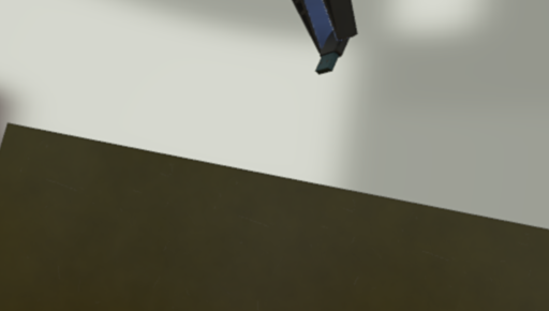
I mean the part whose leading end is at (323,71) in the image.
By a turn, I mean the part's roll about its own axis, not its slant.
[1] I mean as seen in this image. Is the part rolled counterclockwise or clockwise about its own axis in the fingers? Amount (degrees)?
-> clockwise, 14°

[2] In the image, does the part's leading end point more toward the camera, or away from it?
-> toward
